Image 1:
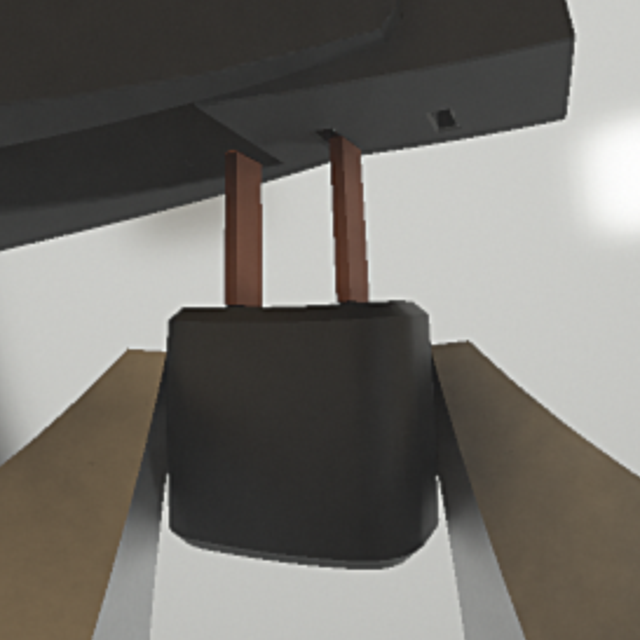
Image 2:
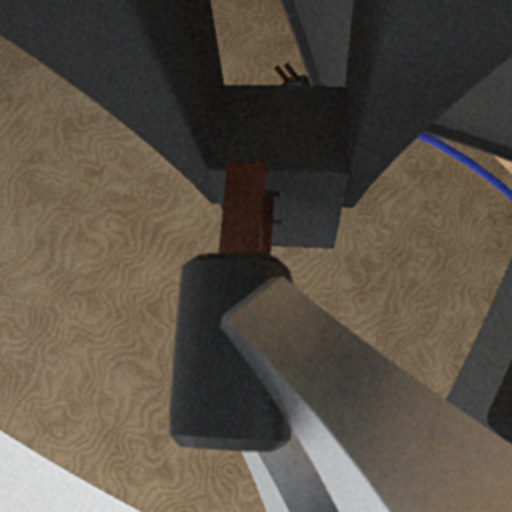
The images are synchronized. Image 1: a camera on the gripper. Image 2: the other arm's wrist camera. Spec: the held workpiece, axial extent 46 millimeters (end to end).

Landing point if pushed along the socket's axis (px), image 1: [292, 147]
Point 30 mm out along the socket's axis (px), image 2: [254, 359]
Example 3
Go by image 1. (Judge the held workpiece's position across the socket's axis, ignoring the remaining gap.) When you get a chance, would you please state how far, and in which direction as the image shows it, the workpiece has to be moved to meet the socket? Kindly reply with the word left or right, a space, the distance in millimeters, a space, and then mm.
right 10.5 mm
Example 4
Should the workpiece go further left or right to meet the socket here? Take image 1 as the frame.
right
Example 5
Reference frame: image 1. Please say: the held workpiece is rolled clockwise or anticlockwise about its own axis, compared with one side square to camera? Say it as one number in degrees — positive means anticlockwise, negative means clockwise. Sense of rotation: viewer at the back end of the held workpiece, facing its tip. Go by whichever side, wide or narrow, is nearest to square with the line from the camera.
24
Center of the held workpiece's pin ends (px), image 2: [252, 181]
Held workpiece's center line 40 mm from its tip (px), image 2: [237, 411]
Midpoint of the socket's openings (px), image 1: [386, 131]
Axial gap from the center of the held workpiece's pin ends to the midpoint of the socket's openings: 0.02 cm
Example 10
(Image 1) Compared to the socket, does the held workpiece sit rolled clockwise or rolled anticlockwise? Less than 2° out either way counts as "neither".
Anticlockwise
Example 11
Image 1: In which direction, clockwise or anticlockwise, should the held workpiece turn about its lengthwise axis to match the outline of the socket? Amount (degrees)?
Clockwise, 3°
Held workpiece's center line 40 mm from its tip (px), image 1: [302, 497]
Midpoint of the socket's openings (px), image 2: [263, 209]
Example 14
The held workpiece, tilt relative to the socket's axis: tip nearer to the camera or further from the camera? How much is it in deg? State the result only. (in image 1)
0°
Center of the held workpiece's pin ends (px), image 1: [293, 149]
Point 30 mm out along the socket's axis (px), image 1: [404, 410]
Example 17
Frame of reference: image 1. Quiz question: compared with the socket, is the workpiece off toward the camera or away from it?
Away from it
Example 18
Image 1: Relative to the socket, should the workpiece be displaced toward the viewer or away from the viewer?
Toward the viewer
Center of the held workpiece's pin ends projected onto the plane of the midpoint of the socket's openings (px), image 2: [252, 181]
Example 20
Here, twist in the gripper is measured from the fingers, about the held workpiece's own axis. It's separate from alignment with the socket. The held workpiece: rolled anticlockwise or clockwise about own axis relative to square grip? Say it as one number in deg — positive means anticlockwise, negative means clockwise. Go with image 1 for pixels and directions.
24
